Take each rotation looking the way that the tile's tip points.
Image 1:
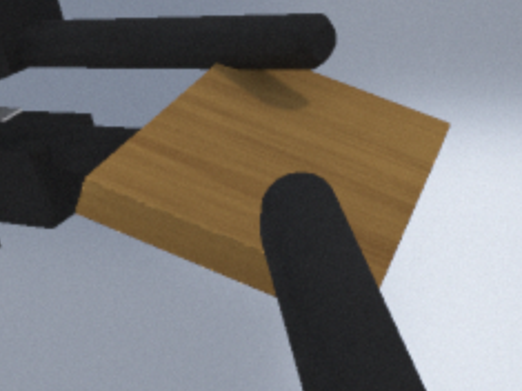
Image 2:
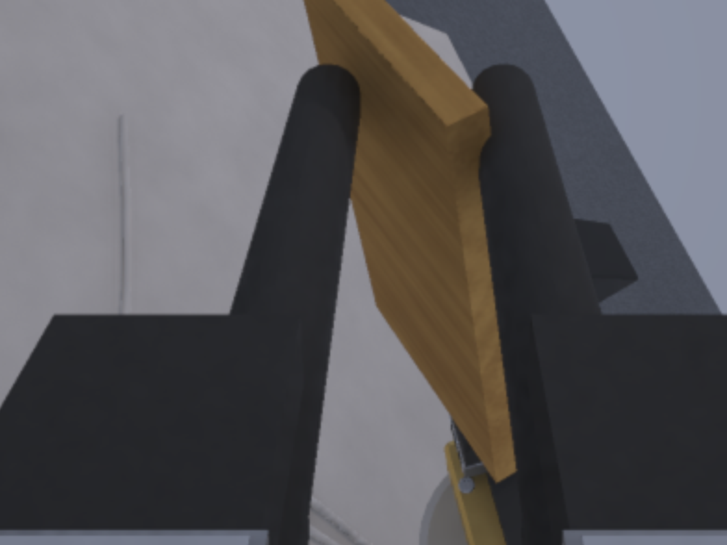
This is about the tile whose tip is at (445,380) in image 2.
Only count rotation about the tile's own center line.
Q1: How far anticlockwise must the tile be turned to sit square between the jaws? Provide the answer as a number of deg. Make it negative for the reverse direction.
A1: -29
